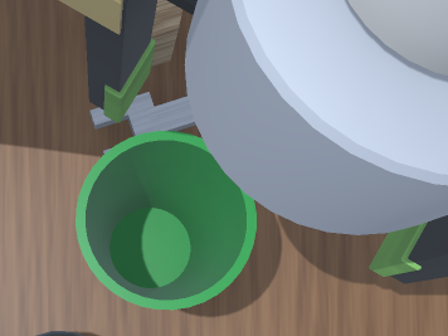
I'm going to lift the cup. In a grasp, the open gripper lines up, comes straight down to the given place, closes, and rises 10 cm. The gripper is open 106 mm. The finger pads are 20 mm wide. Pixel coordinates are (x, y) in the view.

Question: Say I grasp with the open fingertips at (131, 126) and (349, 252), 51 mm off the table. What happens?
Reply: A finger catches its edge, and pushes it aside.
